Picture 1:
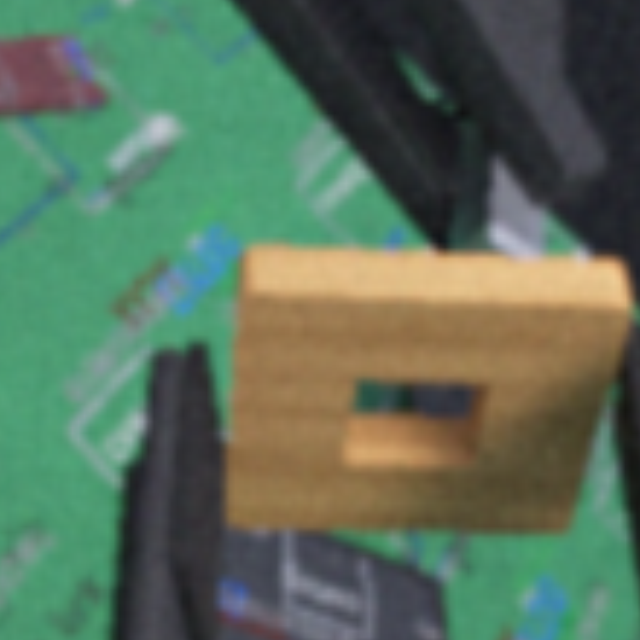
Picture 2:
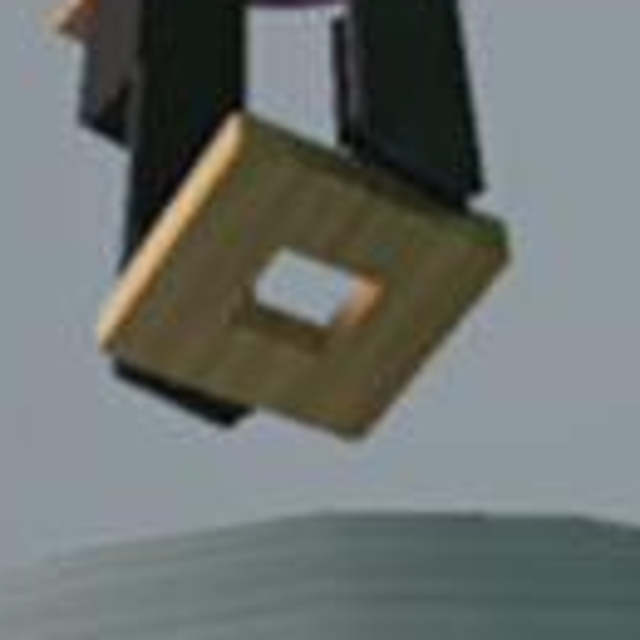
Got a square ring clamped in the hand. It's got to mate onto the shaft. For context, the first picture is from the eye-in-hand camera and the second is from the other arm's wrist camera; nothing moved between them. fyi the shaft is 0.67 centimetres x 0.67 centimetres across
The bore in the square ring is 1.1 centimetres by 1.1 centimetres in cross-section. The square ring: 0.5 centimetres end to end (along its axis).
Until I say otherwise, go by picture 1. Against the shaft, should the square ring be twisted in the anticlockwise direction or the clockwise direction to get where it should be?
clockwise
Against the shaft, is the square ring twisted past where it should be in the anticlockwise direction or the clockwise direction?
anticlockwise
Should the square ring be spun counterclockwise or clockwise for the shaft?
Clockwise
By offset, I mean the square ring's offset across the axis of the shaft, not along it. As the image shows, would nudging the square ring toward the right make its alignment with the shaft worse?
No
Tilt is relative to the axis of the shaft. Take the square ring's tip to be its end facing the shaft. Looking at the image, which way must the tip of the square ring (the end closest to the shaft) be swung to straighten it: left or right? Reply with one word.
right
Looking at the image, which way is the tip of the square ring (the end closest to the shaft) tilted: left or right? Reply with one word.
left
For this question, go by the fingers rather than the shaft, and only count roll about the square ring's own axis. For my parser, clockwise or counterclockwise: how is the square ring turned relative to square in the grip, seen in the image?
clockwise
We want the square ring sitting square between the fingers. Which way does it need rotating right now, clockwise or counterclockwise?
It needs rotating counterclockwise, by 8.3°.
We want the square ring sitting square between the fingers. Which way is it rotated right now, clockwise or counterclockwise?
Right now it's rotated clockwise, by 8.3°.
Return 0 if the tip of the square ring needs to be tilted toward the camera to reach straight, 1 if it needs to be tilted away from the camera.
1
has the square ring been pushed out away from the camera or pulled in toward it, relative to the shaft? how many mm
pulled in toward the camera, 6.0 mm
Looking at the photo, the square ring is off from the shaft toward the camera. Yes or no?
Yes
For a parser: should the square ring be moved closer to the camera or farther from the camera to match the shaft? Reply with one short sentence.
It should be moved farther from the camera.
